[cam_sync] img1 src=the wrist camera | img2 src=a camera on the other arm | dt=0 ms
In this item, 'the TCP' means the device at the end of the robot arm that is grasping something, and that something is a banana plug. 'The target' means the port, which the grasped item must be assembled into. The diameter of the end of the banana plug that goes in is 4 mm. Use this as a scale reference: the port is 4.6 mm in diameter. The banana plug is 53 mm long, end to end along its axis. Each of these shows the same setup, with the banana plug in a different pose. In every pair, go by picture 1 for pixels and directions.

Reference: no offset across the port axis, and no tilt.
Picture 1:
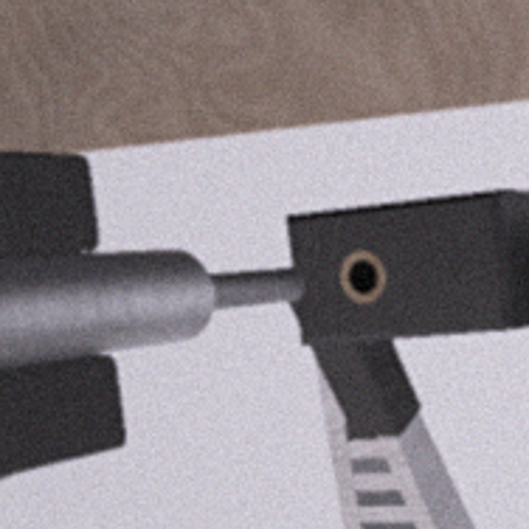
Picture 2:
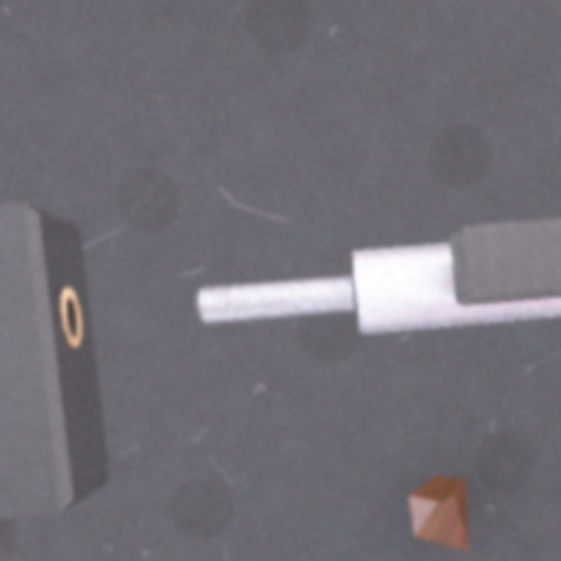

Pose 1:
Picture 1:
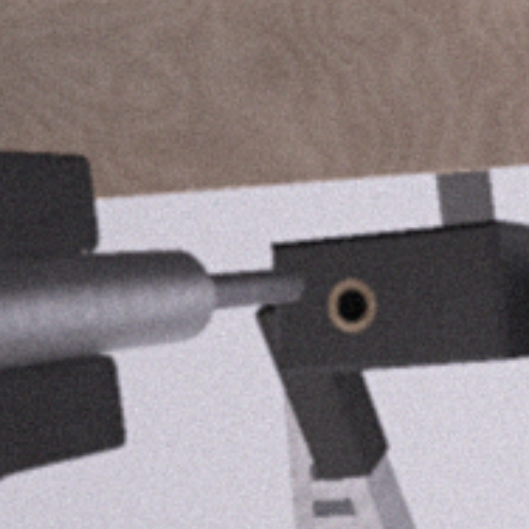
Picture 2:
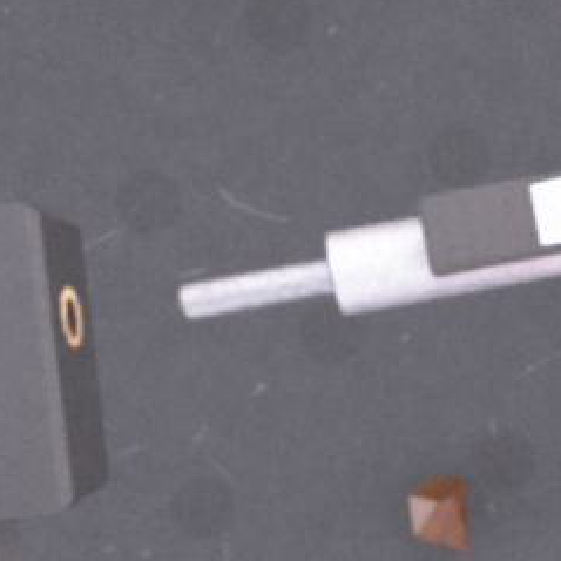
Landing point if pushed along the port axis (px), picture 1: (346, 285)
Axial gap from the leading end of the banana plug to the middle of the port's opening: 0.0115 m

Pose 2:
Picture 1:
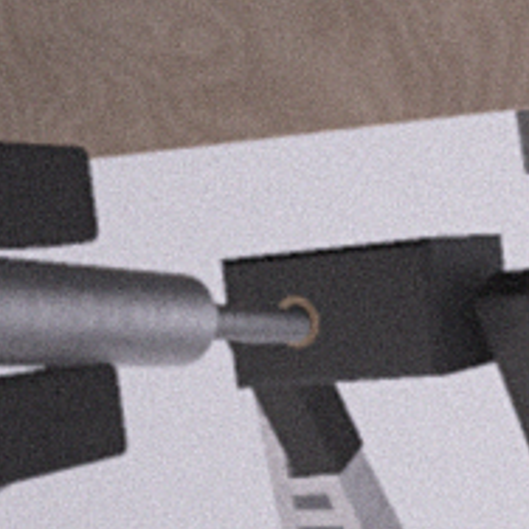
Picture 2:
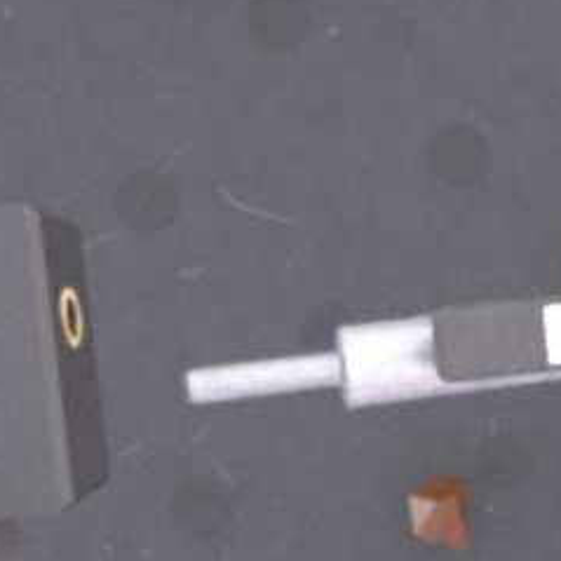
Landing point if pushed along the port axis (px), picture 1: (356, 316)
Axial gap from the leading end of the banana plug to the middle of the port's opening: 0.0113 m

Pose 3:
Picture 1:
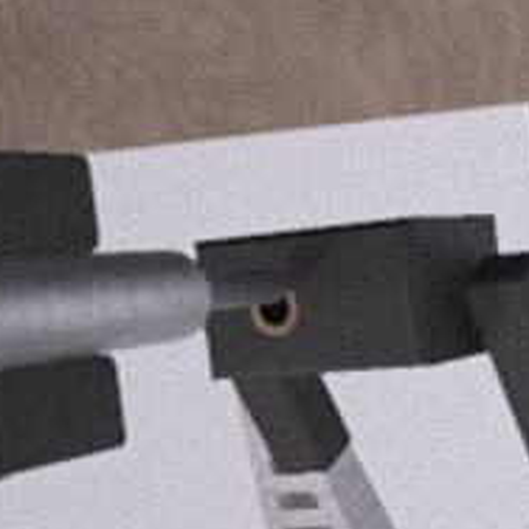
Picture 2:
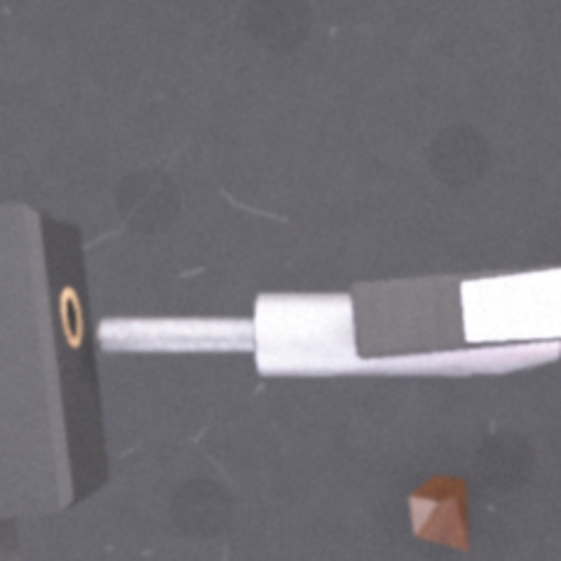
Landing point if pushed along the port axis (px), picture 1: (286, 284)
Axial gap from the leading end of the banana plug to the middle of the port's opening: 0.0020 m

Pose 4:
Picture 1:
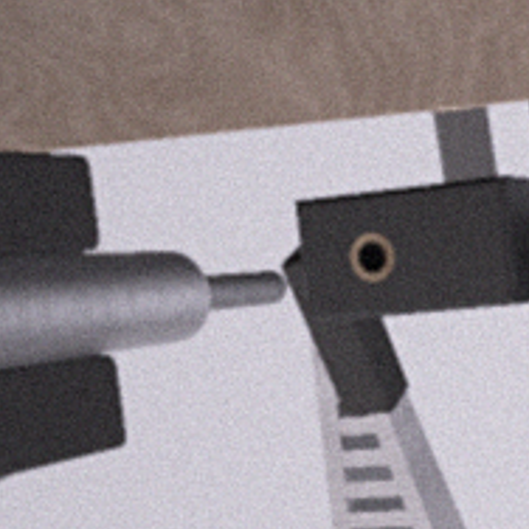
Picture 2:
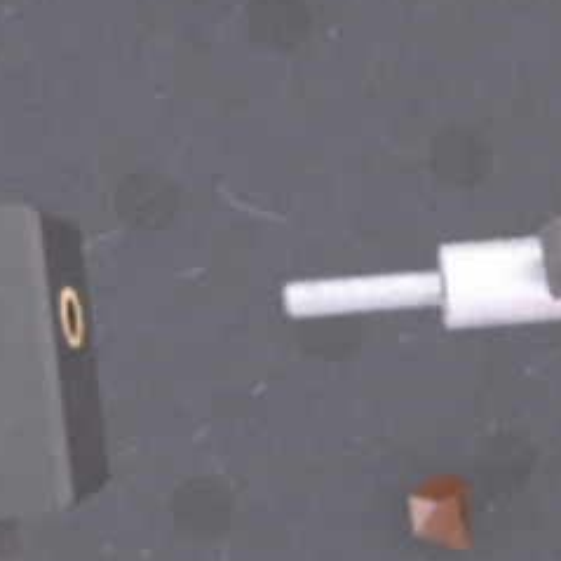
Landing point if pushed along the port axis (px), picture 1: (376, 277)
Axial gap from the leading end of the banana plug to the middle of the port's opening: 0.0235 m
